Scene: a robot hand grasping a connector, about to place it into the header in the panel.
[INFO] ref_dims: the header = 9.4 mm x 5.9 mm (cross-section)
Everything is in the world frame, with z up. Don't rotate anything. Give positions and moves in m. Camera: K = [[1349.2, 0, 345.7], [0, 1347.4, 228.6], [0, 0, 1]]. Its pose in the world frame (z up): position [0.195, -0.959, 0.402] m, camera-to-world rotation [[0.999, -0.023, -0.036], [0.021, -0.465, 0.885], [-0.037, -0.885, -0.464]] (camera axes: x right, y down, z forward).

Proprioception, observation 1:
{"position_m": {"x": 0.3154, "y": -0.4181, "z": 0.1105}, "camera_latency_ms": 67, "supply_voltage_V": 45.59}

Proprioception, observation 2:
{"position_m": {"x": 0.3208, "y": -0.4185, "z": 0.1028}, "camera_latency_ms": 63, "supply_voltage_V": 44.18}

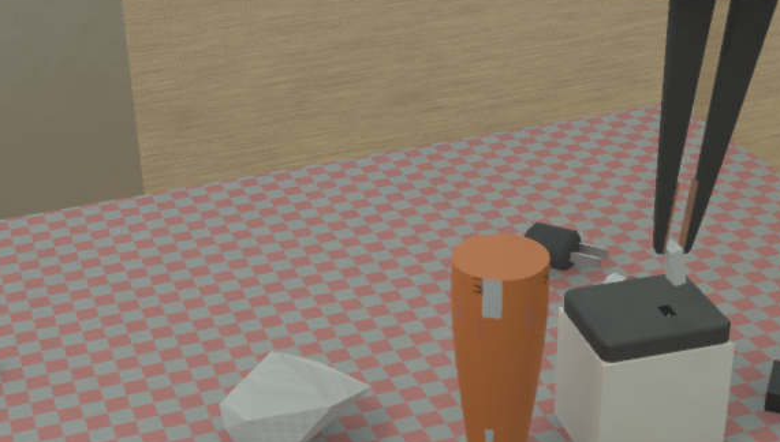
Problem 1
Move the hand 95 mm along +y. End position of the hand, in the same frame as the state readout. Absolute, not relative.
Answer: {"x": 0.3208, "y": -0.3235, "z": 0.1028}
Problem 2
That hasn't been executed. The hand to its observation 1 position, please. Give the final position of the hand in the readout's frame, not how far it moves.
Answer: {"x": 0.3154, "y": -0.4181, "z": 0.1105}
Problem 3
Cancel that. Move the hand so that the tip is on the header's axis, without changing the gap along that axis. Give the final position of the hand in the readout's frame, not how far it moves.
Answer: {"x": 0.3170, "y": -0.4221, "z": 0.1028}
